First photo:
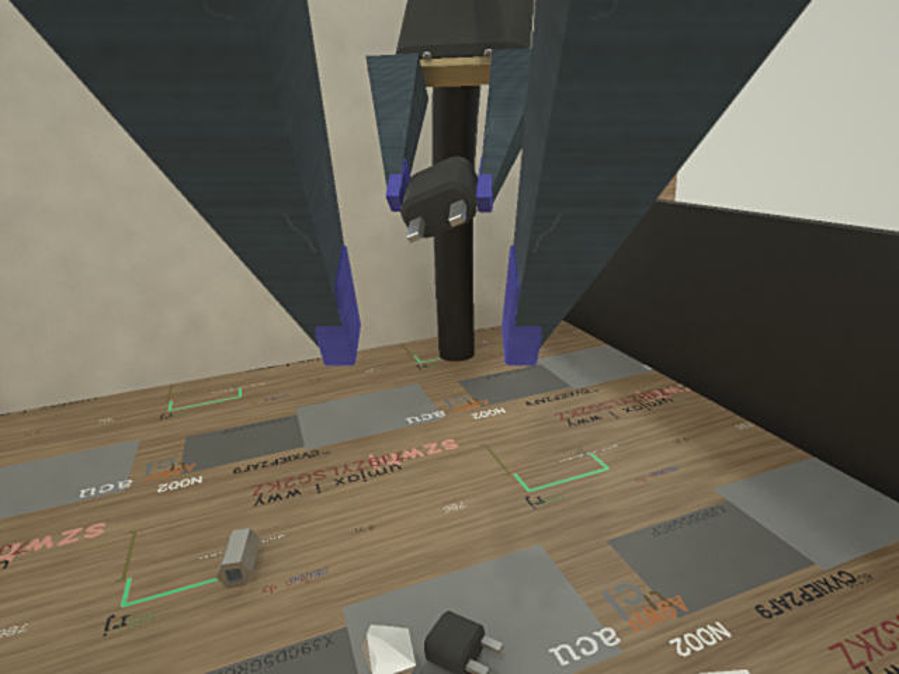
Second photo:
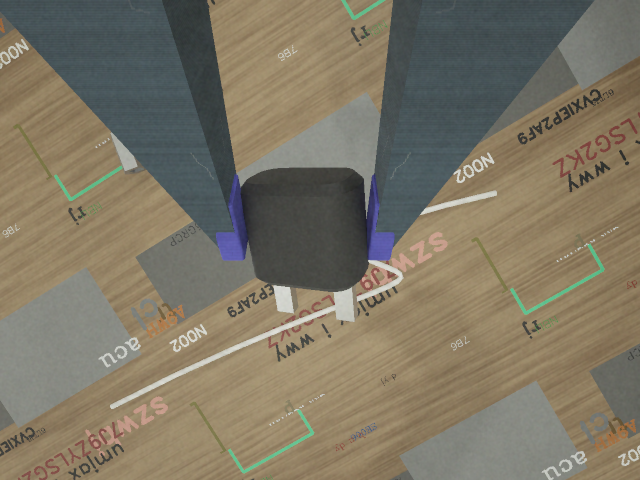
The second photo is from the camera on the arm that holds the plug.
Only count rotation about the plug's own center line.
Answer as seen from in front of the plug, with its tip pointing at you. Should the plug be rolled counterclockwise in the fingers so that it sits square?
No

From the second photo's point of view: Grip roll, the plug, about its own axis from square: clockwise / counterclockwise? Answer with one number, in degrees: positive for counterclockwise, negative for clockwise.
-21

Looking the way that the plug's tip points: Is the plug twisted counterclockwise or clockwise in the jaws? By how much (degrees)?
Clockwise, 21°
